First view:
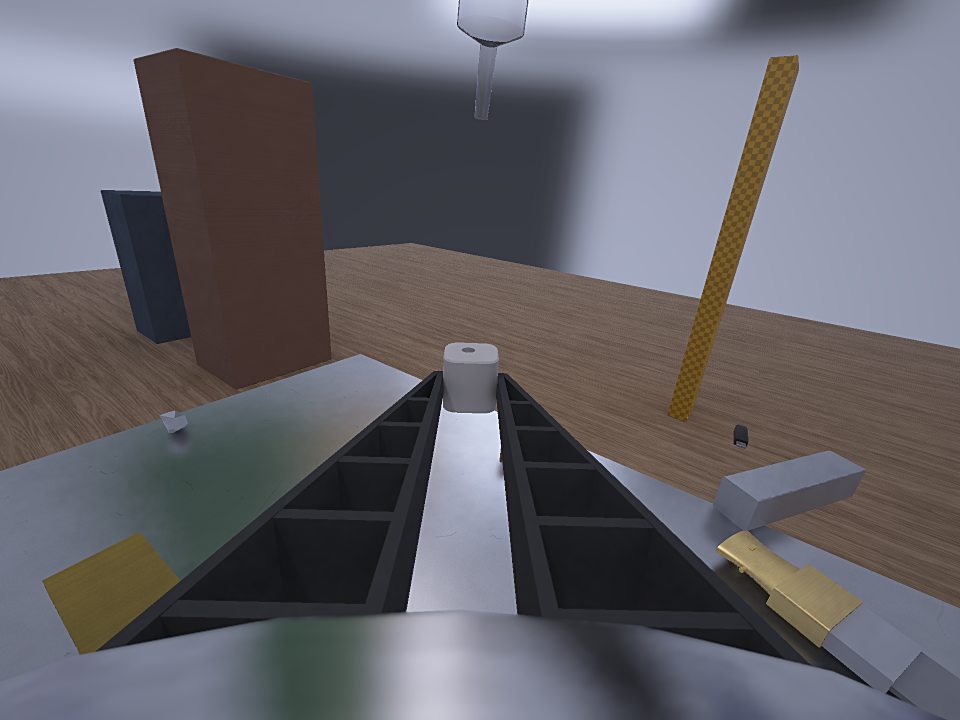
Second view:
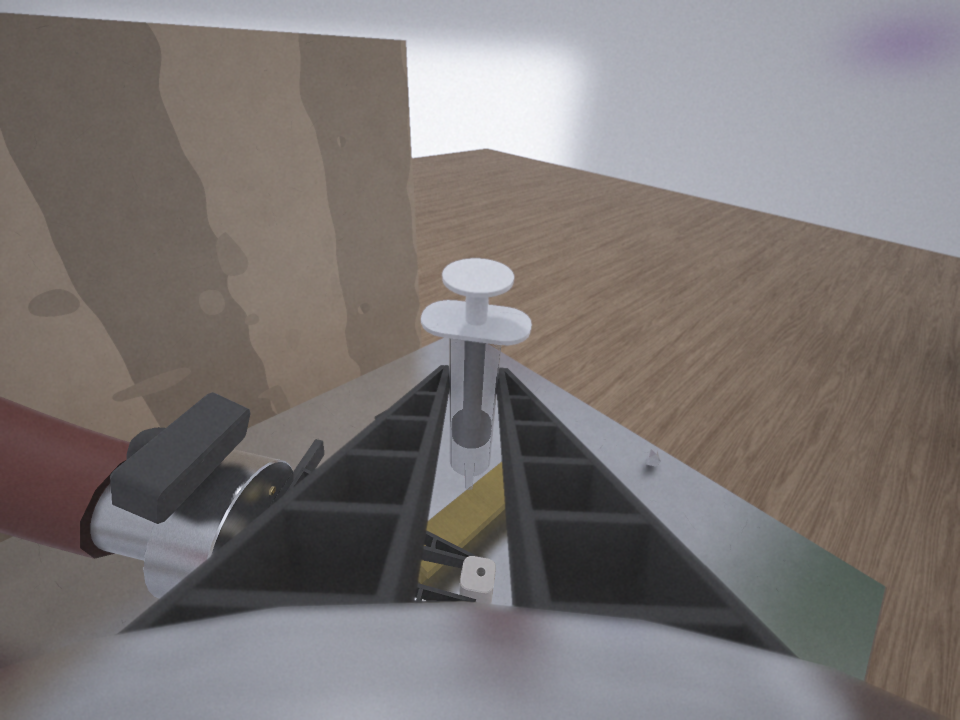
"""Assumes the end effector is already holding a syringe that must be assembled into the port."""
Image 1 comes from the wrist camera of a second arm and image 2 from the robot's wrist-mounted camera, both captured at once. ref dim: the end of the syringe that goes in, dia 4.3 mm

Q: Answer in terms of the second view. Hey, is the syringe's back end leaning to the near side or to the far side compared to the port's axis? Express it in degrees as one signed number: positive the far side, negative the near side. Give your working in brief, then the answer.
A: If it were straight, the syringe would be seen about 39° from end-on
It's seen about 34° from end-on
Its back end leans 39 - 34 = 5° to the near side, so its tip points to the far side
Answer: -5
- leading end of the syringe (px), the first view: [480, 118]
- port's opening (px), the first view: [468, 350]
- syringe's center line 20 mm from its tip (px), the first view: [491, 25]
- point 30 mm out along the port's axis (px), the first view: [471, 262]
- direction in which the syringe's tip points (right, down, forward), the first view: [-0.12, 0.92, 0.38]
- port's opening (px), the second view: [481, 571]
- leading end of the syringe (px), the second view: [468, 486]
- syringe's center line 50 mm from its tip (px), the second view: [472, 405]
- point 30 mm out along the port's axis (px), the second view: [483, 538]
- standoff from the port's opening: 68.7 mm
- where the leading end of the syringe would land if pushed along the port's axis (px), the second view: [464, 571]
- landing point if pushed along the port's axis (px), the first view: [471, 359]
